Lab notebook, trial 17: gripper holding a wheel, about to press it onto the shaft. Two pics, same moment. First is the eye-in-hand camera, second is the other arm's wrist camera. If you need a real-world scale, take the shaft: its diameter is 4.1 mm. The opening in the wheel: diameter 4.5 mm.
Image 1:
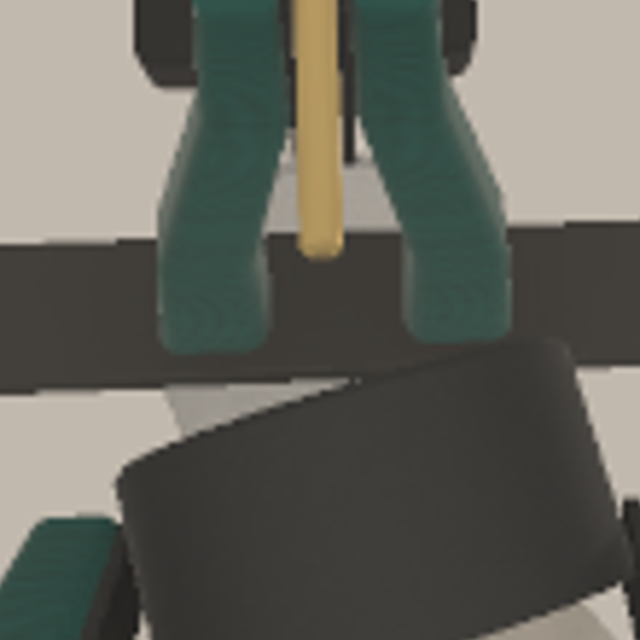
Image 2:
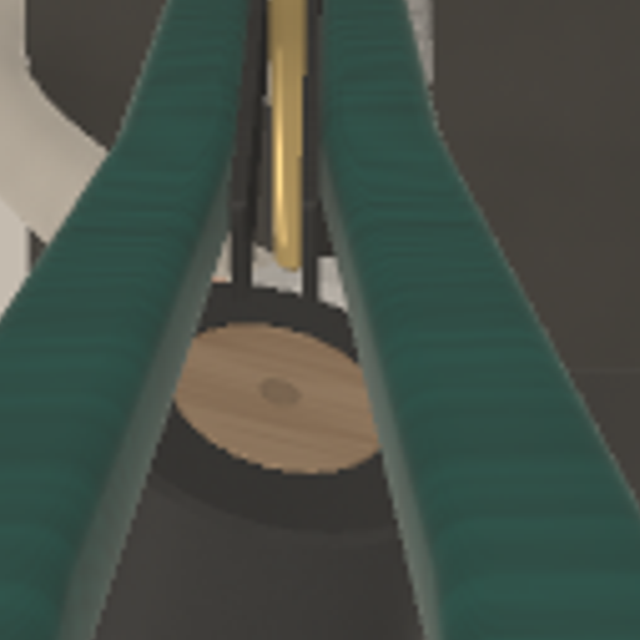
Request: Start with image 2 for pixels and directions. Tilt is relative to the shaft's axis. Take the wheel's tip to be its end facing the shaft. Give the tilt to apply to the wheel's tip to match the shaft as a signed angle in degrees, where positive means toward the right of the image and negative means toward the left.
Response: -14°
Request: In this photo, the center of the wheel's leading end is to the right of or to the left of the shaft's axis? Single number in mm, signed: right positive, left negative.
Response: -1.7
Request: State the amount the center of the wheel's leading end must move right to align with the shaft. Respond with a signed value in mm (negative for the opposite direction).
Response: +1.7
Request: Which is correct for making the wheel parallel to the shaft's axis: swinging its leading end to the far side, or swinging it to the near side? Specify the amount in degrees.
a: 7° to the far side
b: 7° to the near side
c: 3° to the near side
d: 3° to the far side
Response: c
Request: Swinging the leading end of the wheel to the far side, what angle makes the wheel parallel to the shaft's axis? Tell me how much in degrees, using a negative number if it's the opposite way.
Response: -3
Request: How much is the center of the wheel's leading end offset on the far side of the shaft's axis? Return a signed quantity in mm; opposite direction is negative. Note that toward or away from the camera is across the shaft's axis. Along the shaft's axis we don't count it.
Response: -1.7
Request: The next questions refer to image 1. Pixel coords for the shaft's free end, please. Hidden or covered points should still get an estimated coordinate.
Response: [321, 256]
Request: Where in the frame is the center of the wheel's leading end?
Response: [343, 406]
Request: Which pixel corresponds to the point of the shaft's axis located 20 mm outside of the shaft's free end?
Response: [326, 483]
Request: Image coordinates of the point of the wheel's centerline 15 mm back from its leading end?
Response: [389, 576]
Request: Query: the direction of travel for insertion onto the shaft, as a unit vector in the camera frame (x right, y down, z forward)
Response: [-0.05, -0.94, 0.35]
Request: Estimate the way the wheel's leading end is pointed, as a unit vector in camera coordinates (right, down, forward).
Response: [-0.29, -0.92, 0.26]
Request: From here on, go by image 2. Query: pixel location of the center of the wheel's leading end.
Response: [279, 392]
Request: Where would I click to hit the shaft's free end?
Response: [293, 264]
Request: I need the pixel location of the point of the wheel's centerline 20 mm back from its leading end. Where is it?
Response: [238, 568]
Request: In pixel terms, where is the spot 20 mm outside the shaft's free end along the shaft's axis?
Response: [296, 438]
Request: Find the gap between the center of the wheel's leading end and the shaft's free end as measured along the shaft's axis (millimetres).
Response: 13.3 mm
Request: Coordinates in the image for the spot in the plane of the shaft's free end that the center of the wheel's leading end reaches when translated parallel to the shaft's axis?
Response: [277, 274]
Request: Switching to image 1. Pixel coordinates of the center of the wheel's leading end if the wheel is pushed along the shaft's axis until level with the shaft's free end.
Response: [339, 260]
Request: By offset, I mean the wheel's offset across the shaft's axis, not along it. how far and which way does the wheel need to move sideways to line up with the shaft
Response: 1.6 mm left
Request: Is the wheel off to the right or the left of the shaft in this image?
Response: The right
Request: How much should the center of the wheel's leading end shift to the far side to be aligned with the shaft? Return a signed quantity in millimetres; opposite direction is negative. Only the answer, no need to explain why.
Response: -1.8
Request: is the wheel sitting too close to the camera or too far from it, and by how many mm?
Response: too far from the camera, 1.8 mm
